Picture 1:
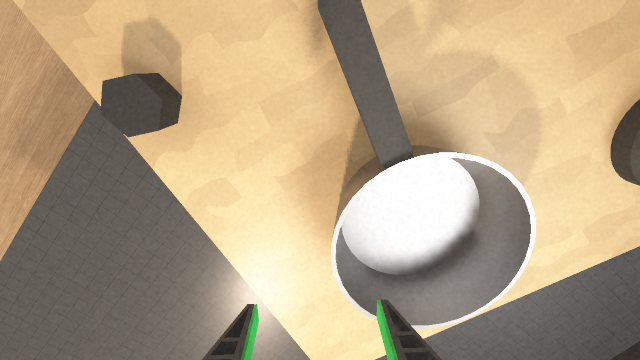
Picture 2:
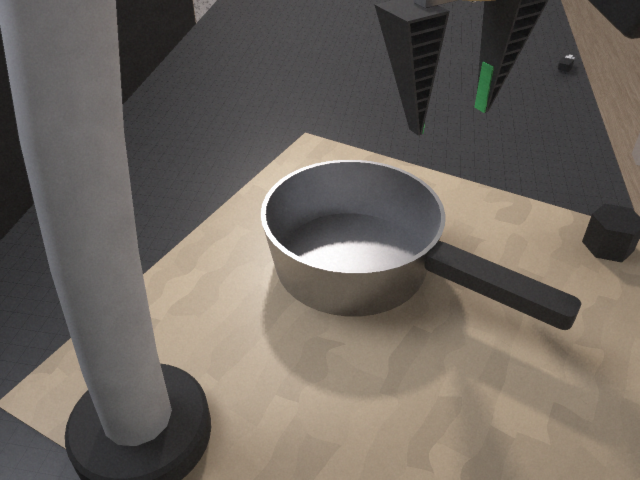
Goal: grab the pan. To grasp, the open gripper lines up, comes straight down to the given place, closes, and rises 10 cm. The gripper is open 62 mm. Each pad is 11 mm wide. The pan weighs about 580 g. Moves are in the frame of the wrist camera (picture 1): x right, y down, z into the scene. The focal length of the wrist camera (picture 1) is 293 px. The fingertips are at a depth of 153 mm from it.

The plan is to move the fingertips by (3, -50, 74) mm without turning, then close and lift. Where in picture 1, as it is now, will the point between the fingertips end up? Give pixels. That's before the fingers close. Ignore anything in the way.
(321, 203)

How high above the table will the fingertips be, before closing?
30 mm

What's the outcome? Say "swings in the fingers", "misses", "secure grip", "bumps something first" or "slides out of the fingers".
swings in the fingers

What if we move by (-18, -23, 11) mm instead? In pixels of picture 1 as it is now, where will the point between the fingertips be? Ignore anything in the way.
(285, 260)

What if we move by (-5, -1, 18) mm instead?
(308, 294)
